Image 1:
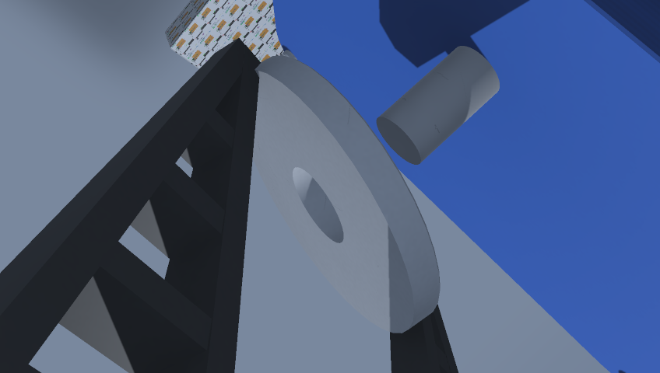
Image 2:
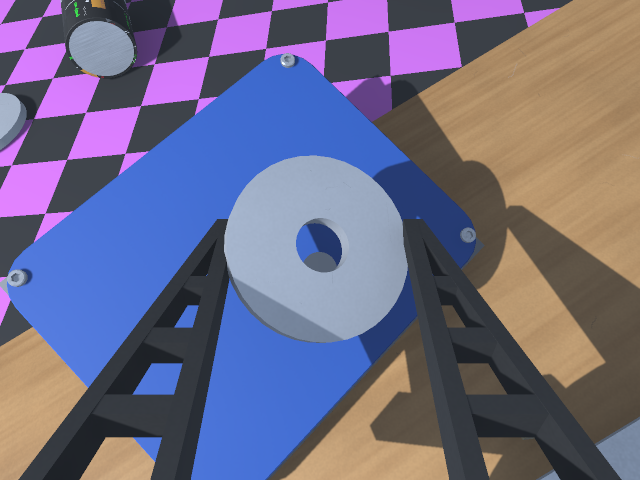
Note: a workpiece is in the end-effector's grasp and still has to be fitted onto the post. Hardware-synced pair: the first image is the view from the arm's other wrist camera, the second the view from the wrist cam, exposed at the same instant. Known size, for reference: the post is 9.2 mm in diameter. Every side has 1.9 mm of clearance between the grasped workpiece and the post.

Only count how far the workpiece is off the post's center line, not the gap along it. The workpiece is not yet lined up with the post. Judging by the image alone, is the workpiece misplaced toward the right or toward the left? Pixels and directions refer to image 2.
Toward the left
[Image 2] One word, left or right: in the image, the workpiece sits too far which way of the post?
left
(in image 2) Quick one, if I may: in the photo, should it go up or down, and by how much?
Down, 3 mm
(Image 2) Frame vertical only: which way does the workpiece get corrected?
Toward the bottom
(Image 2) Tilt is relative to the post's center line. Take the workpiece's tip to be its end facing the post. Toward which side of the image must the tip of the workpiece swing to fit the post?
Right
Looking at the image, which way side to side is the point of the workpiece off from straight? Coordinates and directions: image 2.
Left
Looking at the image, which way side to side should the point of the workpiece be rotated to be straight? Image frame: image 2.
Right
